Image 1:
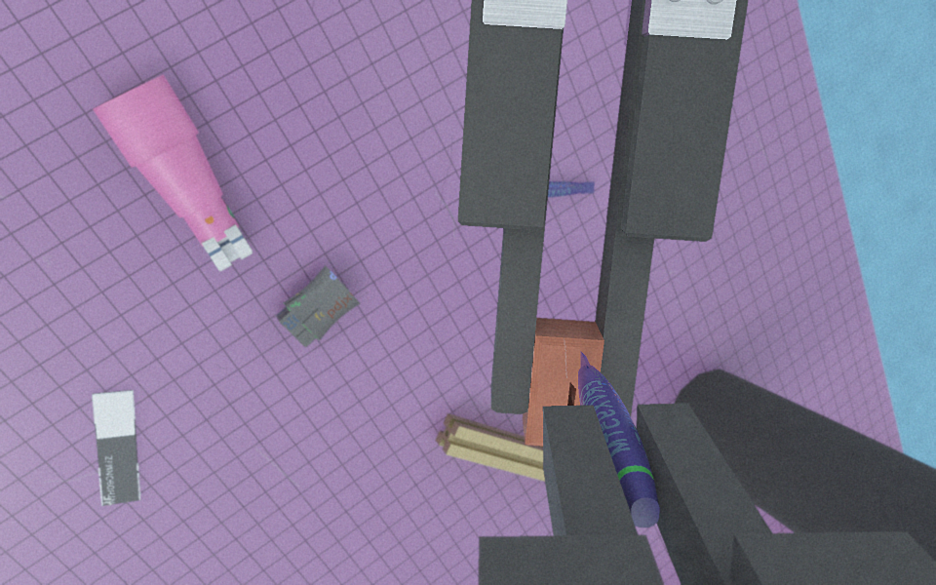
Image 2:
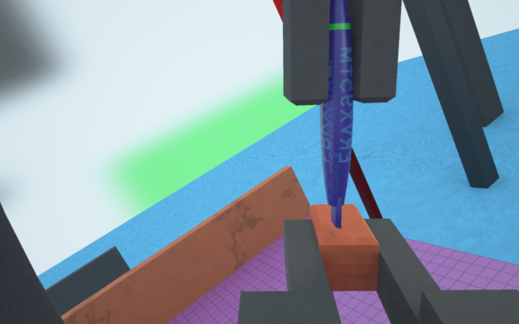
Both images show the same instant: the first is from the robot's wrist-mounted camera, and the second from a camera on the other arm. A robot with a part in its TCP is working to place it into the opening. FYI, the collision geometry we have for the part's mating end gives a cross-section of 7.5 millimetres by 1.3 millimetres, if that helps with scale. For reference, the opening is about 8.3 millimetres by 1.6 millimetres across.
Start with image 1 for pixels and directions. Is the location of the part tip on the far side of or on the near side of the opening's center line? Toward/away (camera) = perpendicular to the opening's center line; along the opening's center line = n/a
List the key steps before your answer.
Image 1: tip at (583, 365), opening at (571, 398)
Image 2: tip at (335, 223), opening at (334, 218)
Let g be the gap along the axis, d the offset away from image 1's camera, and s the offset to the right in image 1
s ≈ 4.9 mm
In image 1 it looks -6.6 mm out along the axis: 0.43 g + 0.9 d - 0.03 s = -6.6
In image 2 it looks -1.5 mm out along the axis: 0.92 g + 0.33 d - 0.21 s = -1.5
Solving: g = 2.5 mm, d = -8.4 mm
Answer: near side
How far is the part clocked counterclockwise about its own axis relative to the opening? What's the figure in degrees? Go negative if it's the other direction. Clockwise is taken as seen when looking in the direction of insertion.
+6
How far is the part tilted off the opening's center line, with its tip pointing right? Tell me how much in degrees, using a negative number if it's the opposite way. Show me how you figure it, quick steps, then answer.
Tip at (583, 365)
50 mm back along its center line: (630, 478)
If it were straight, that would be at (624, 479)
The difference has a component of 6.5 px right
At about 6.16 px/mm, that's 6.5 / 6.16 = 1.1 mm
Its rear end leans asin(1.1 / 50) = 1° that way, so its tip points left
Answer: -1
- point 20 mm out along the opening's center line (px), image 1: (582, 437)
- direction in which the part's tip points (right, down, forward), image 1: [0.02, -0.27, 0.96]
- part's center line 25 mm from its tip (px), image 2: (336, 138)
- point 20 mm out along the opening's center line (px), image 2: (336, 156)
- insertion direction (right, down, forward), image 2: [0.03, 0.97, 0.26]
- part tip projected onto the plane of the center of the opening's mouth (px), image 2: (335, 232)
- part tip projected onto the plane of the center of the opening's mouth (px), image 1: (581, 361)
